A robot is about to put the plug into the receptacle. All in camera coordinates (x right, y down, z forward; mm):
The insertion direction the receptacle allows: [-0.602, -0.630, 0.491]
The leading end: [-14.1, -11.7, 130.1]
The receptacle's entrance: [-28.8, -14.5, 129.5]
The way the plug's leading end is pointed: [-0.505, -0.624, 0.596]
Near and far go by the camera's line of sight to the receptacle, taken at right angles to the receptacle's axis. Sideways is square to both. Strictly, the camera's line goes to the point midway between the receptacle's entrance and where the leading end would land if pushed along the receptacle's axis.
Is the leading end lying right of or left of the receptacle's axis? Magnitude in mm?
Right, 9.0 mm

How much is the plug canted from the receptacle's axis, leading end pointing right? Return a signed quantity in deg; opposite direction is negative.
+4

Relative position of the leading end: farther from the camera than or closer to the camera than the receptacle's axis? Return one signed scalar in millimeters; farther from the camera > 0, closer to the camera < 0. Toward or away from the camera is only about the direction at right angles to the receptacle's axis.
+6.0

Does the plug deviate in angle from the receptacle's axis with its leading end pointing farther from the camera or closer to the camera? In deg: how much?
Farther, 7°
